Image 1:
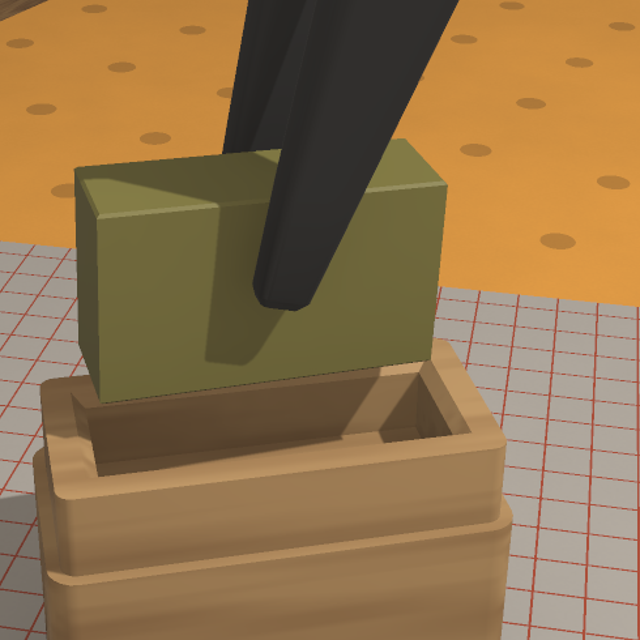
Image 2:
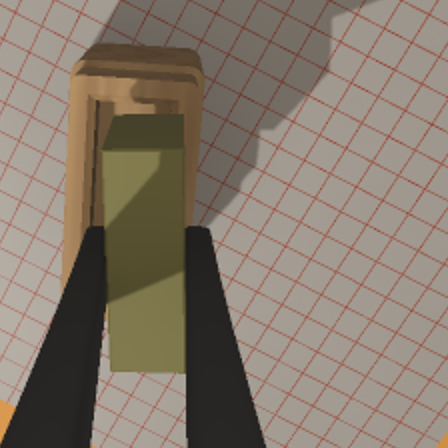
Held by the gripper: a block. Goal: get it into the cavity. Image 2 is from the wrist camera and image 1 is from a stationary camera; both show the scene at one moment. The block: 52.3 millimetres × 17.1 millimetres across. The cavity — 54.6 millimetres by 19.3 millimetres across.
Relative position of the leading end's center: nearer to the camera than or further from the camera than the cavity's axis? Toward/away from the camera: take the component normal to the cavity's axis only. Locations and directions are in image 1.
further
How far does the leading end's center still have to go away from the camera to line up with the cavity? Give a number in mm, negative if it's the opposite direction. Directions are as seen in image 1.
-6.5
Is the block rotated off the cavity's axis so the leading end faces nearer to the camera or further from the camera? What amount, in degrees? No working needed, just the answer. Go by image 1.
0 degrees
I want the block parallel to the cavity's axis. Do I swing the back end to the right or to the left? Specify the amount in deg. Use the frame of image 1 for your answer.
left, 2 degrees
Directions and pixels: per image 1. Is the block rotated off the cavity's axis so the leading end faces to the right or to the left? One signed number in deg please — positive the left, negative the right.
2
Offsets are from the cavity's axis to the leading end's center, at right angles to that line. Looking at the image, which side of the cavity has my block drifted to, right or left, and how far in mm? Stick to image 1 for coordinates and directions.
Left, 2.0 mm
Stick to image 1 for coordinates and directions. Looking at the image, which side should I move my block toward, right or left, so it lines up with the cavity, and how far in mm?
Right, 2.0 mm
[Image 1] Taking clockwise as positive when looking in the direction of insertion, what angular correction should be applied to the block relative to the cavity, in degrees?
5°
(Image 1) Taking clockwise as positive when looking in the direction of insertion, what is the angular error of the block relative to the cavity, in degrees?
-5°
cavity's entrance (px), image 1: (267, 412)
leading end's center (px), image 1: (254, 354)
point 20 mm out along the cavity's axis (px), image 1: (268, 299)
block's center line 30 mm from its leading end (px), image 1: (261, 180)
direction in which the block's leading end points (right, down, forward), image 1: [-0.04, 0.88, 0.47]
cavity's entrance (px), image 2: (126, 205)
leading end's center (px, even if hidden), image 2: (151, 213)
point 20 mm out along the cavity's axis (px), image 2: (120, 233)
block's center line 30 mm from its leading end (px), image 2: (145, 264)
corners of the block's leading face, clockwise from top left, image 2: (116, 115), (182, 115), (183, 305), (122, 304)
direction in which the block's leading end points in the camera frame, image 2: [0.11, -0.27, 0.96]
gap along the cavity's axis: 6.4 mm
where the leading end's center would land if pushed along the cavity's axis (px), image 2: (152, 205)
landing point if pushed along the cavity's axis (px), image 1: (254, 389)
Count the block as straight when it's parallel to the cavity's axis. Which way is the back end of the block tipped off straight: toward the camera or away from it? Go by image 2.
The back end is tipped away from the camera.
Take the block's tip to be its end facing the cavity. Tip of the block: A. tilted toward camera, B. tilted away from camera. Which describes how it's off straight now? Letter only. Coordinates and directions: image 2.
A
